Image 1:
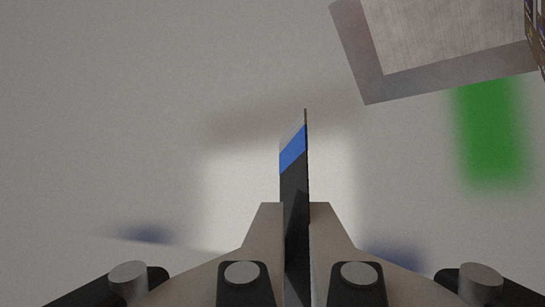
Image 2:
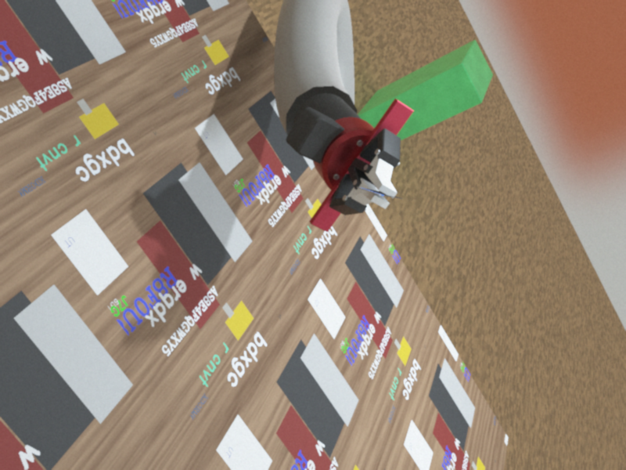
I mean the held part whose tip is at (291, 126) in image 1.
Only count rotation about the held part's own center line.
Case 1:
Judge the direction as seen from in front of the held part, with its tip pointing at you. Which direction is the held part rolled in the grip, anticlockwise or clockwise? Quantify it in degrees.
19 degrees anticlockwise

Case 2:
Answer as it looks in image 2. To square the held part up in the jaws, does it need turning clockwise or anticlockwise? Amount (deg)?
19 degrees clockwise

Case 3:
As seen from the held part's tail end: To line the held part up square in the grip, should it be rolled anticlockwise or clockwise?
Anticlockwise

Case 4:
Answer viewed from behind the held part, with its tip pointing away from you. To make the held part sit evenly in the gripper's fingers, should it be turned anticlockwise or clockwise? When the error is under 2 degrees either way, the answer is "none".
Anticlockwise
